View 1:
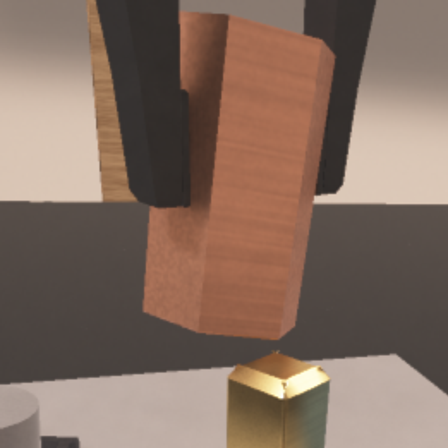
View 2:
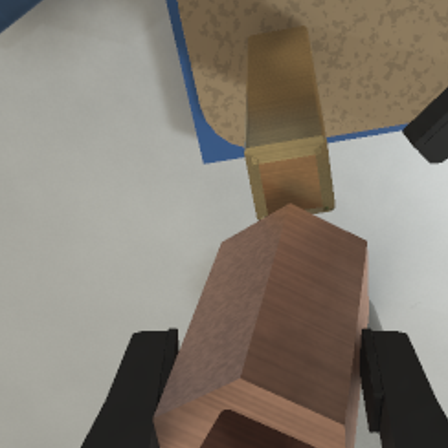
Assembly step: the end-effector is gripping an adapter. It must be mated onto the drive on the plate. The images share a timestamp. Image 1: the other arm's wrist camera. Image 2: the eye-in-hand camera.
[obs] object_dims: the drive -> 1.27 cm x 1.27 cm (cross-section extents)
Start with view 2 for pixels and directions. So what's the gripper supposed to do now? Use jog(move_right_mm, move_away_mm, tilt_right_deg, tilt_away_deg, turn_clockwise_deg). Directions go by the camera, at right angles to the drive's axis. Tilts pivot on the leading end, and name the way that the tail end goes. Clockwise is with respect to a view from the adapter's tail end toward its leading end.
jog(0.2, -14.0, 10, -1, -34)
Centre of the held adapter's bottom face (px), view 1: x=221, y=320
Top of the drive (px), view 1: x=279, y=365
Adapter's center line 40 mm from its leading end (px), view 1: x=251, y=52
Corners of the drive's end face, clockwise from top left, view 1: x=234, y=365, x=275, y=349, x=324, y=366, x=285, y=383
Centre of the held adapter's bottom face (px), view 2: x=296, y=276
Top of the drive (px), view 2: x=291, y=185
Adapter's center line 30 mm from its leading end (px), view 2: x=267, y=397
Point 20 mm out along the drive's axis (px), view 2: x=296, y=249
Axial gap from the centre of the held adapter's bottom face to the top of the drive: 4 mm
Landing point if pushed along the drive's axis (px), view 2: x=295, y=264
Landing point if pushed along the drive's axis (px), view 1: x=221, y=341

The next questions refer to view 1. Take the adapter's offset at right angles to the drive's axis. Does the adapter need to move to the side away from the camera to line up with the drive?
No

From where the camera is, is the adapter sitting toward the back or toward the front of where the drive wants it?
back
